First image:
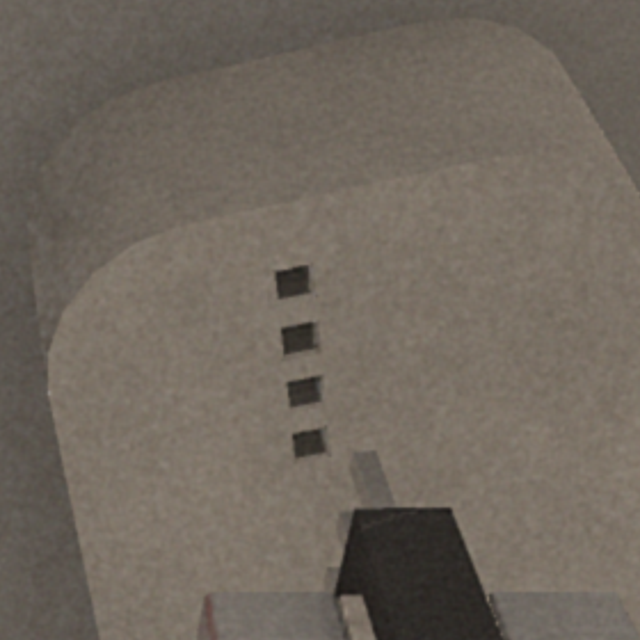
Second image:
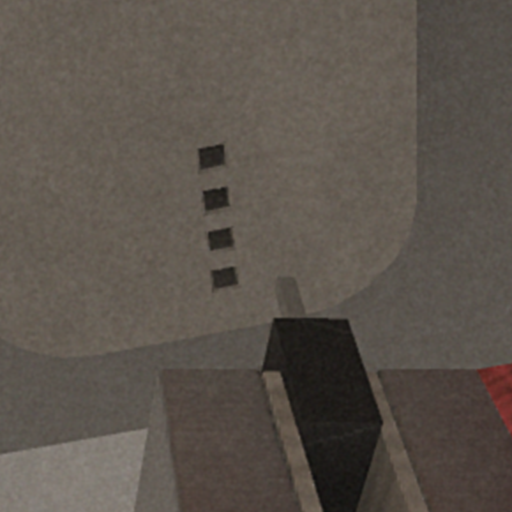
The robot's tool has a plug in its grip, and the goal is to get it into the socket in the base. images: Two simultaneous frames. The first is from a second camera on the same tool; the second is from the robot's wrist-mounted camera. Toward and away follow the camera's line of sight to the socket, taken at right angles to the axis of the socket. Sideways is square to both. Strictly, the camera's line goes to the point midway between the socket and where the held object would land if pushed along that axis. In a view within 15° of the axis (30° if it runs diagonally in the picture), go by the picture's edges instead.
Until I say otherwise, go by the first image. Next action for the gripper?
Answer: Twist the plug 14 degrees anticlockwise, as seen from its back end. Shift the plug 1.0 mm to the right. Then guide it straight in.
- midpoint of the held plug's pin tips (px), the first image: [341, 547]
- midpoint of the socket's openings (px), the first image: [302, 367]
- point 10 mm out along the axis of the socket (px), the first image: [325, 443]
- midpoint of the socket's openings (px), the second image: [219, 220]
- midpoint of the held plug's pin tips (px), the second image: [269, 351]
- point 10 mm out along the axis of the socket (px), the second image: [236, 279]
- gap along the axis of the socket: 21.6 mm
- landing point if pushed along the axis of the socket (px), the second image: [228, 216]
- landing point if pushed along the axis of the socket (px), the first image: [289, 373]
